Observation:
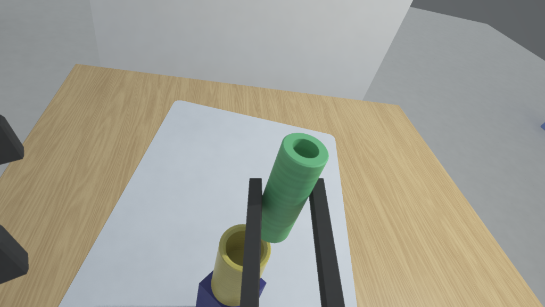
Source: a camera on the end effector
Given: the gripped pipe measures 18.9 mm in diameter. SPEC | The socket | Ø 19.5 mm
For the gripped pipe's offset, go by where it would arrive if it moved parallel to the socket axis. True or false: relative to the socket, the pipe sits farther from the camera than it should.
True
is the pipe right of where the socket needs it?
yes
